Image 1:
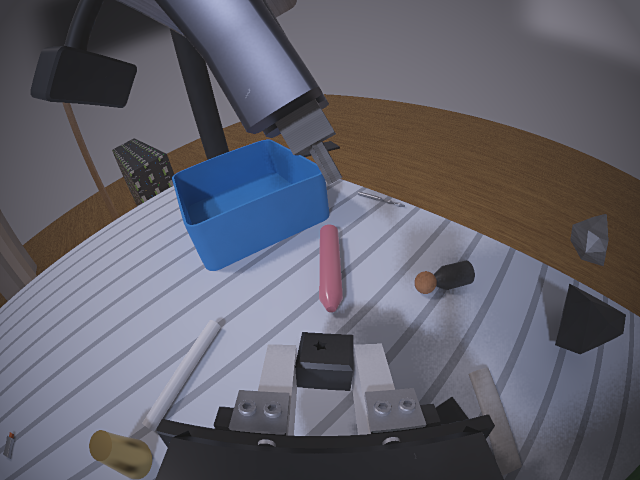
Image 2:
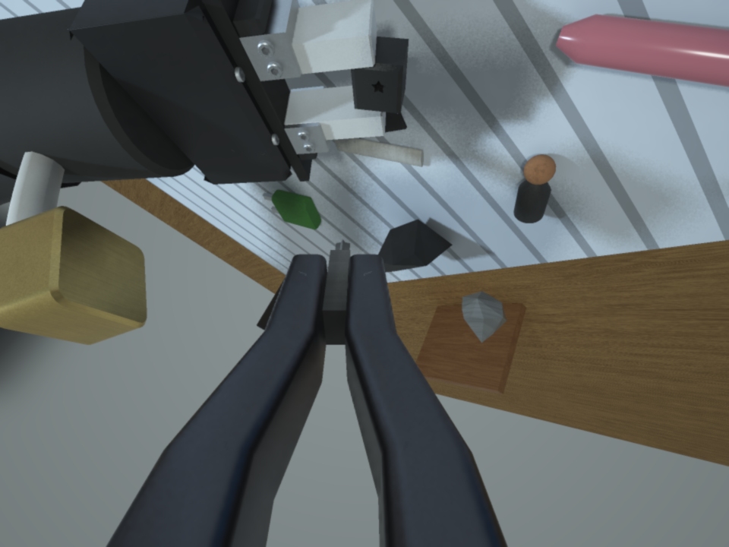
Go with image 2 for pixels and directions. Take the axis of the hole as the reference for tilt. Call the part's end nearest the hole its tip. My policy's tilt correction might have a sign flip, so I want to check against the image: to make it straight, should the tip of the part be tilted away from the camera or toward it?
The tip should be tilted toward the camera.
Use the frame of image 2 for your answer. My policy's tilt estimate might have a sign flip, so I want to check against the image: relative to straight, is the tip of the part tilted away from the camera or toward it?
The tip is tilted away from the camera.
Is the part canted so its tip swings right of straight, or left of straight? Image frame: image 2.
Left
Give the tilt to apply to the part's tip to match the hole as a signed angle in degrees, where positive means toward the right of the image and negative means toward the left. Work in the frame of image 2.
+5°
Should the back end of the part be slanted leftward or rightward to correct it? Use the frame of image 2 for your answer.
It should be slanted leftward.
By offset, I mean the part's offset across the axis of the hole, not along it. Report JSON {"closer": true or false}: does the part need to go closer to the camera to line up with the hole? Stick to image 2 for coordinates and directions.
{"closer": true}
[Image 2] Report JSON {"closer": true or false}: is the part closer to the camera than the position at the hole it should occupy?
{"closer": false}
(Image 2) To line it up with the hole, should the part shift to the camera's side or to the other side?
the camera's side
